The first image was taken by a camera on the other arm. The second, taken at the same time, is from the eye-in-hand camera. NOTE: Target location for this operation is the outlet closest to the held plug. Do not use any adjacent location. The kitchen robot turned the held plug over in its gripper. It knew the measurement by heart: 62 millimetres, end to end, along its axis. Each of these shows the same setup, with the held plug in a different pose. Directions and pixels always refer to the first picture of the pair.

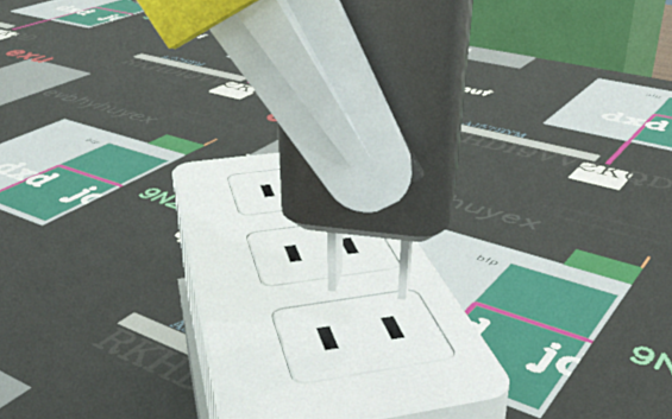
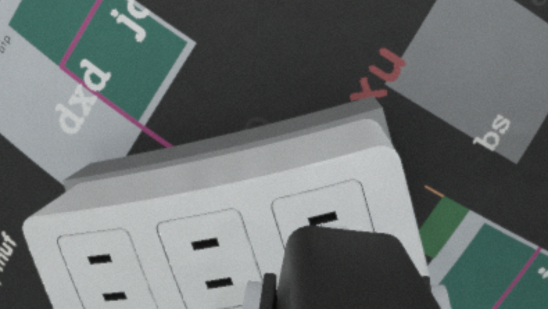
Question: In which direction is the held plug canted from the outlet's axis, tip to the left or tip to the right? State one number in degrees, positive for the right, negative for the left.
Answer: -1

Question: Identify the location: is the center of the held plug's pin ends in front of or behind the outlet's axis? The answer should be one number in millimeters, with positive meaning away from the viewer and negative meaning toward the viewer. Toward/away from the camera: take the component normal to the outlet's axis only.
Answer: 0

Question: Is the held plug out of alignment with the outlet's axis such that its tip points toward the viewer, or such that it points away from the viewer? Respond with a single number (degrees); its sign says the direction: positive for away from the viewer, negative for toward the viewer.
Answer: +4
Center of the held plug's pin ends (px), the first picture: (369, 286)
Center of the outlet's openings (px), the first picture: (360, 332)
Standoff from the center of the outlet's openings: 10 mm

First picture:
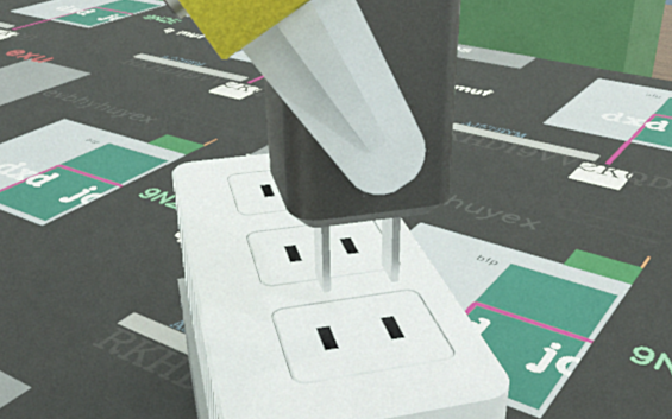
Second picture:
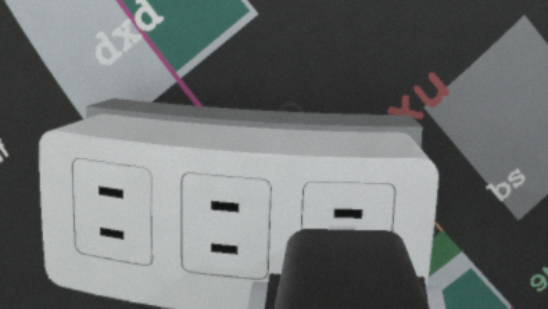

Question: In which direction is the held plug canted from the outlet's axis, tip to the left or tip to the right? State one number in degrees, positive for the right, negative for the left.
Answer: 0

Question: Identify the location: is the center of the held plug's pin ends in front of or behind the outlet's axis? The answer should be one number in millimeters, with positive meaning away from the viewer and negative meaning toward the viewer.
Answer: +2

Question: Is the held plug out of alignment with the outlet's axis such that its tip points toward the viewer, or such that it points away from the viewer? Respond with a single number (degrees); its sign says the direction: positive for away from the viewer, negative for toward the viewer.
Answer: 0
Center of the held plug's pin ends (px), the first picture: (356, 279)
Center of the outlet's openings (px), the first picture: (360, 332)
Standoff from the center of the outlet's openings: 11 mm

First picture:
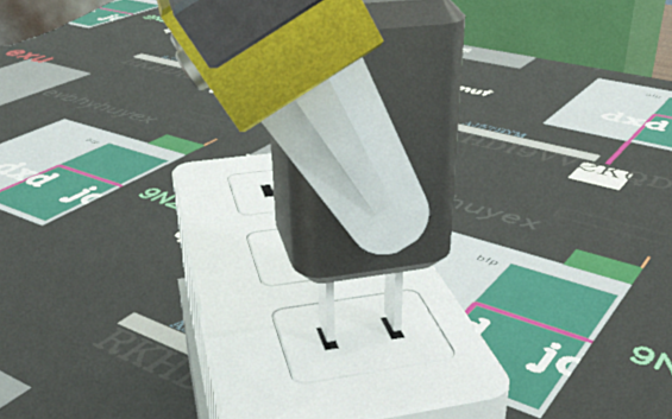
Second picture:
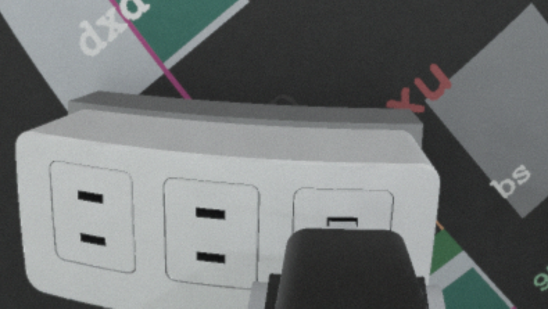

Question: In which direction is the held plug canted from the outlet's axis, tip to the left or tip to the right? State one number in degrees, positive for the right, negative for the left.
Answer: 0

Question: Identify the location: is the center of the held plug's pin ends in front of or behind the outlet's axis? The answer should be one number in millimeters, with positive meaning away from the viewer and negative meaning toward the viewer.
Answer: 0

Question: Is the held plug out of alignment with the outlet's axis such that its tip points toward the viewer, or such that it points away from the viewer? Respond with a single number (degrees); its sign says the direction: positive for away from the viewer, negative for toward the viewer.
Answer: 0
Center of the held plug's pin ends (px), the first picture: (360, 327)
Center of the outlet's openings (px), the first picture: (360, 332)
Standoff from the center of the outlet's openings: 1 mm

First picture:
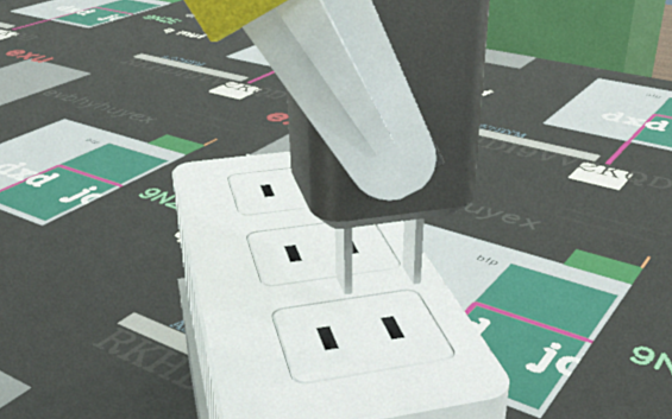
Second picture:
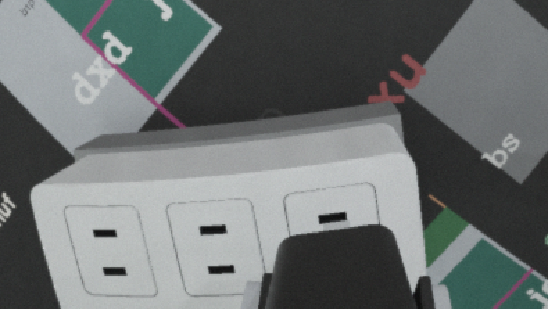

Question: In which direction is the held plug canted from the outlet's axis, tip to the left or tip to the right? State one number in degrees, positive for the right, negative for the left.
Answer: 0

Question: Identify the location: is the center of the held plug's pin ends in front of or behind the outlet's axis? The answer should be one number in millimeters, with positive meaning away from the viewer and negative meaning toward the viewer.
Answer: 0

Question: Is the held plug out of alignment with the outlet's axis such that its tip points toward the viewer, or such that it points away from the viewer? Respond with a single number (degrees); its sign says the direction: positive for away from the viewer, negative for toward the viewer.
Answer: 0
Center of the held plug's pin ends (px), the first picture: (378, 281)
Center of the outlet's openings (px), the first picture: (360, 332)
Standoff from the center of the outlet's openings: 12 mm

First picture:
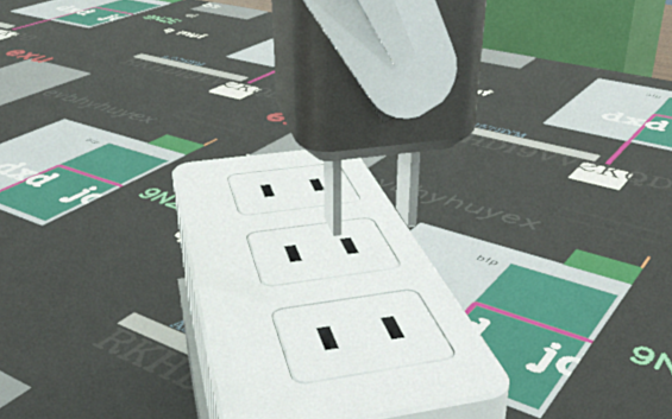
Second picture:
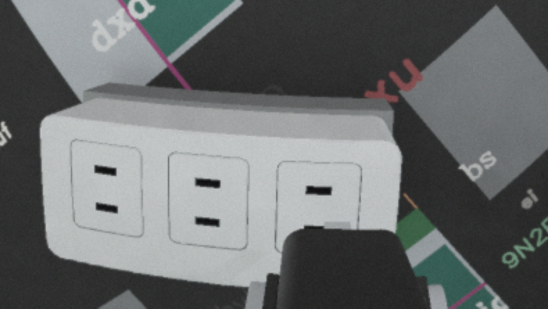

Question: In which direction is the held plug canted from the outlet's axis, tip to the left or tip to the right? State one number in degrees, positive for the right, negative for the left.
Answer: -1

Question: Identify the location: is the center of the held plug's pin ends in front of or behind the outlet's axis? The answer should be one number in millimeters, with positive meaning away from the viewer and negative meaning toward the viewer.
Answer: -4

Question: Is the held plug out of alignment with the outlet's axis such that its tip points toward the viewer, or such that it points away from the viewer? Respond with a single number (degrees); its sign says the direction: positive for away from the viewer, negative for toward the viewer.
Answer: +2
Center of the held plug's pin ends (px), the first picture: (369, 223)
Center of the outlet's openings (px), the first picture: (360, 332)
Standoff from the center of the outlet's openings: 26 mm

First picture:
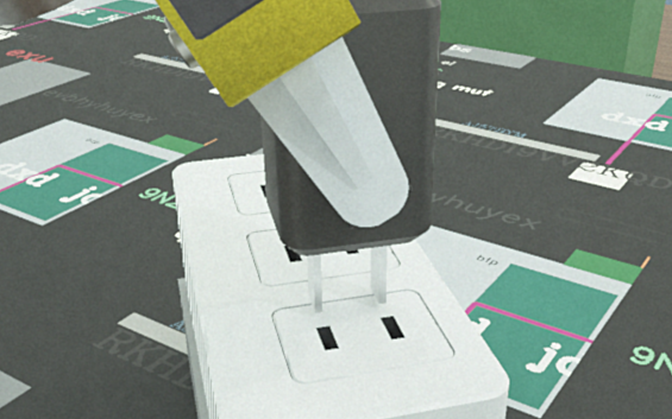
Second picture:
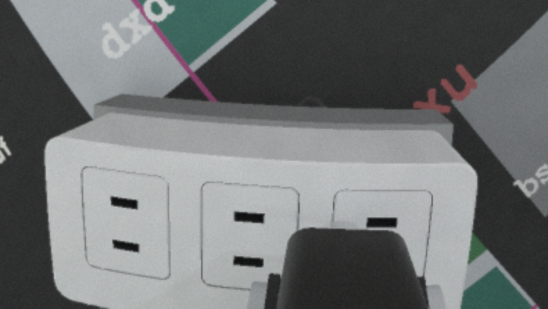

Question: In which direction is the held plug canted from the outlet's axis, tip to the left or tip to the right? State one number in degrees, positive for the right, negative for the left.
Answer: 0

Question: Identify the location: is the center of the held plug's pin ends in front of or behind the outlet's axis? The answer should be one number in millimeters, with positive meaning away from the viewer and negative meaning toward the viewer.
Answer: +9

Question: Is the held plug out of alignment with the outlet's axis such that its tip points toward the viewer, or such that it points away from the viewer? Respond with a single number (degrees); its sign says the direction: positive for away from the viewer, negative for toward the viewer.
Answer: 0
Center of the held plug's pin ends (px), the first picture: (347, 301)
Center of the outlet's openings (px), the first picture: (360, 332)
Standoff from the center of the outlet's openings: 1 mm
